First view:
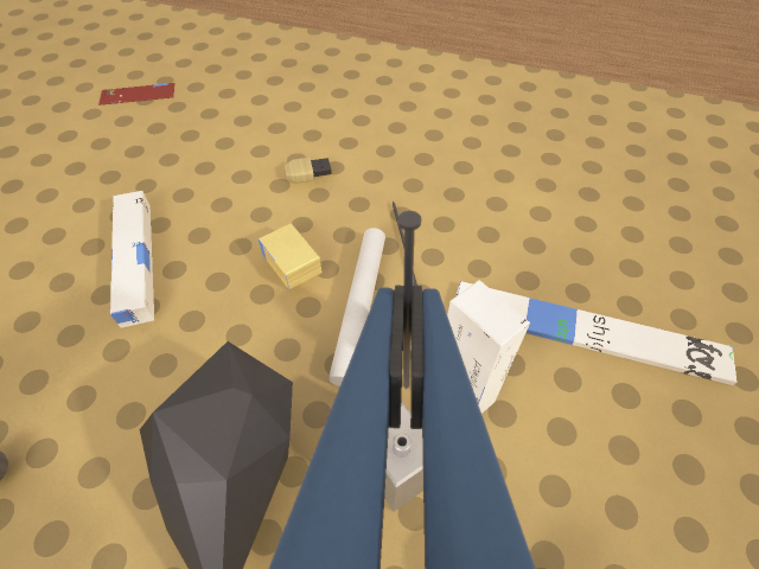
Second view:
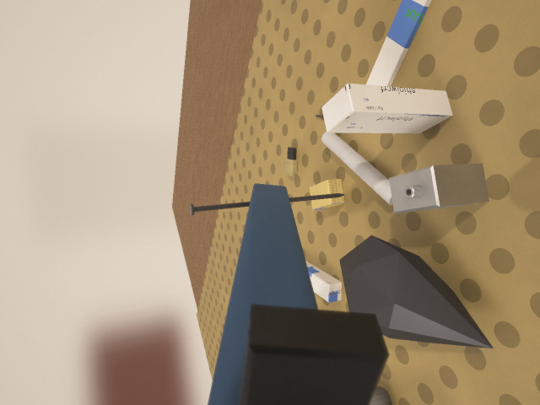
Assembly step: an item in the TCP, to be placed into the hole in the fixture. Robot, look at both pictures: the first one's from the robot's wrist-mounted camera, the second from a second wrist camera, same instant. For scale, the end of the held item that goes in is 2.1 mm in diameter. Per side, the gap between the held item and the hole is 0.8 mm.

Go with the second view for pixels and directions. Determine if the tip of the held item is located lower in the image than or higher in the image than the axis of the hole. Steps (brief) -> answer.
Tip at (344, 194), hole at (408, 192)
Gap along the axis ≈ 37.8 mm
Pushed straight in, it lands at (404, 190)
Its miss has a component of 2.4 px toward the top of the picture
Scale that way ≈ 1.94 px/mm
Offset = 2.4 / 1.94 = 1.2 mm
Final answer: Higher
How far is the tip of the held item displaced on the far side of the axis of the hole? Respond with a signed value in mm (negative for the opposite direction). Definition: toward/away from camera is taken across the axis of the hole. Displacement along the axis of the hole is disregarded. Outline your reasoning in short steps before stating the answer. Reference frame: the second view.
The second view: tip at (344, 194), hole at (408, 192)
The first view: tip at (406, 389), hole at (402, 441)
Let g be the gap along the axis, d the offset away from the second view's camera, and s the offset downward in the second view
s ≈ -1.2 mm
In the second view it looks 28.4 mm out along the axis: 0.7 g + 0.71 d = 28.4
In the first view it looks -0.5 mm across the axis (right is positive): -0.57 d - 0.82 s = -0.5
Solving: g = 37.9 mm, d = 2.6 mm
Final answer: 2.6
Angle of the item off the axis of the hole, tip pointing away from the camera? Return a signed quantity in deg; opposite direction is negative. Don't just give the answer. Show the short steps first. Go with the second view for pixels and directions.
If it were straight, the item would be seen about 54° from end-on
It's seen about 56° from end-on
Its tail end leans 56 - 54 = 2° further from the camera, so its tip points nearer to the camera
Final answer: -2
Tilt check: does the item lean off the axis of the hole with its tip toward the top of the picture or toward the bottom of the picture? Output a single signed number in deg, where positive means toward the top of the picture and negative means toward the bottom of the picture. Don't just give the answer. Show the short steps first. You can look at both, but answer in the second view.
Tip at (344, 194)
50 mm back along its center line: (244, 204)
If it were straight, that would be at (246, 202)
The difference has a component of 2.2 px toward the bottom of the picture
At about 2.38 px/mm, that's 2.2 / 2.38 = 0.9 mm
Its tail end leans asin(0.9 / 50) = 1° that way, so its tip points toward the top of the picture
Final answer: 1
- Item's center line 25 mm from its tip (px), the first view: (407, 346)
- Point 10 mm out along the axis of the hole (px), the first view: (403, 431)
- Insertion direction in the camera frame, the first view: [0.00, 0.60, 0.80]
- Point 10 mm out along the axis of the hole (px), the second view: (393, 193)
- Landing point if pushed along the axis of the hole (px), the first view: (401, 433)
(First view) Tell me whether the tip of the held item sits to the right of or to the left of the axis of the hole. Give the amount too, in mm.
Left, 0.5 mm
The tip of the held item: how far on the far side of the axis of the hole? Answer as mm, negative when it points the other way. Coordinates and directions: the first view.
2.9
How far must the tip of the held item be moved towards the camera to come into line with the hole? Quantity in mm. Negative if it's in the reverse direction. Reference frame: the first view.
2.9
